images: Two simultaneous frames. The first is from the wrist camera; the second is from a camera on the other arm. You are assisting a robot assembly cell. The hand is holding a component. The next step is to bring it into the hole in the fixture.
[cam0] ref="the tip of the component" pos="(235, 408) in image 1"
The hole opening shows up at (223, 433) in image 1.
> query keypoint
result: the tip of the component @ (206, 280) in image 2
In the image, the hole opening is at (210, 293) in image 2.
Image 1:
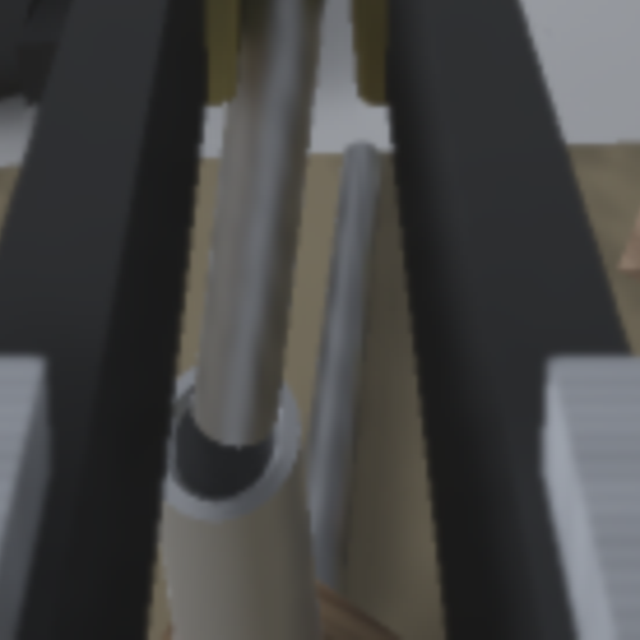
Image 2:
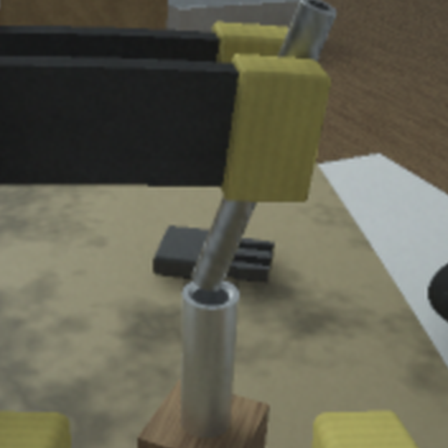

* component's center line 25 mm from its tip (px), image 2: (242, 193)
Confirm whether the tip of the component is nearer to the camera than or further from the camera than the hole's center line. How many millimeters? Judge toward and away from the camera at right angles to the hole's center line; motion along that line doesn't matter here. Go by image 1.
nearer, 1.7 mm
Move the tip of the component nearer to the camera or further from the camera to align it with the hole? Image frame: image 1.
further
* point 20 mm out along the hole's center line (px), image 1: (200, 254)
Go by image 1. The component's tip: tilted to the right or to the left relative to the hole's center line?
left
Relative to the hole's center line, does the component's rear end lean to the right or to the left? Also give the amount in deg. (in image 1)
right, 13 degrees
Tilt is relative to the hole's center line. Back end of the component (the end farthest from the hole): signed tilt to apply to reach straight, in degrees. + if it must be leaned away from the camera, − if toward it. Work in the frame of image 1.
-12°
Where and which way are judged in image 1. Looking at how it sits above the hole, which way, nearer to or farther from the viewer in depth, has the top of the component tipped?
Away from the viewer
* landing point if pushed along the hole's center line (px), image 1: (240, 449)
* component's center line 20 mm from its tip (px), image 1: (261, 178)
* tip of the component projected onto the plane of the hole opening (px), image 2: (206, 297)
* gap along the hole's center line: 4.7 mm
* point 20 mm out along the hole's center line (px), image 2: (214, 217)
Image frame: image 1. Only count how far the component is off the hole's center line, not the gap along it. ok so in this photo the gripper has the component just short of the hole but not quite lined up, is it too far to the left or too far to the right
too far to the right
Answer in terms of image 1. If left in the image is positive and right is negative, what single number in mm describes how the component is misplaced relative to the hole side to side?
-1.3 mm
